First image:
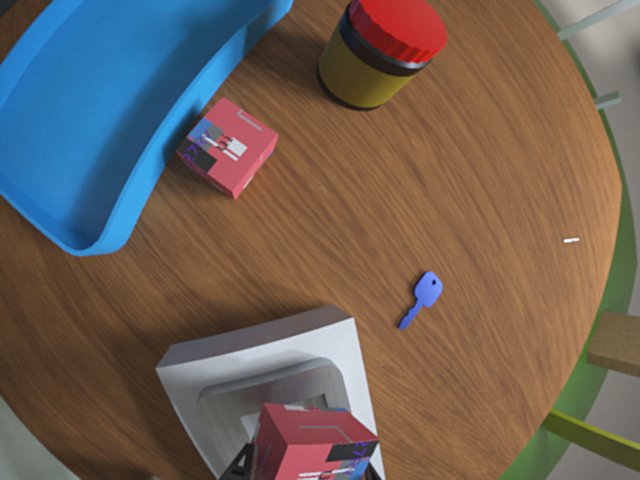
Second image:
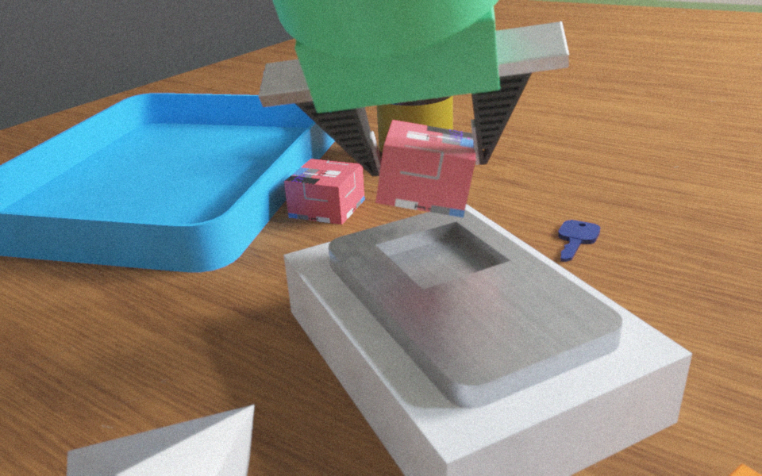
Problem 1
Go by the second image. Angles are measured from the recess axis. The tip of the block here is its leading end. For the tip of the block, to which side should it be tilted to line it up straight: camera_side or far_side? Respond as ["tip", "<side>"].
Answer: ["tip", "far_side"]
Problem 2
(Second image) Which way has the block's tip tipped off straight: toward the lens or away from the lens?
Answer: Toward the lens, by 3°.
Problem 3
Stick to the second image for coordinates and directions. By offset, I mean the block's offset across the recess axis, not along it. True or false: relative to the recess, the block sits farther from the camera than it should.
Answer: True
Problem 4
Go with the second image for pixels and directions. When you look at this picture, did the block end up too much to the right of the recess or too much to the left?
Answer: left
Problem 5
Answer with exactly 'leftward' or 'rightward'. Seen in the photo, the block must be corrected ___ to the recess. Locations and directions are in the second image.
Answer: rightward
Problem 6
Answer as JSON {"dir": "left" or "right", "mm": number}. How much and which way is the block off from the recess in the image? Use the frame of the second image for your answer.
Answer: {"dir": "left", "mm": 7.7}
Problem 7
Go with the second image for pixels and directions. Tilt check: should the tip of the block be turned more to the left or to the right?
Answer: right
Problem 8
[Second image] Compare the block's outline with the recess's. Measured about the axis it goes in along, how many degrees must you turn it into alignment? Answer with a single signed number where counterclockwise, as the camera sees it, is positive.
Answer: +33 degrees
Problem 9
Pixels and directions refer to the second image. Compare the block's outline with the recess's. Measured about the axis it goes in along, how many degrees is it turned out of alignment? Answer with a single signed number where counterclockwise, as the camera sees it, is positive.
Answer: -33 degrees
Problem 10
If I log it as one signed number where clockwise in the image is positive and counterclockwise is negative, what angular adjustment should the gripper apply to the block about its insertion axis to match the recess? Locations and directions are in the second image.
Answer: -33°
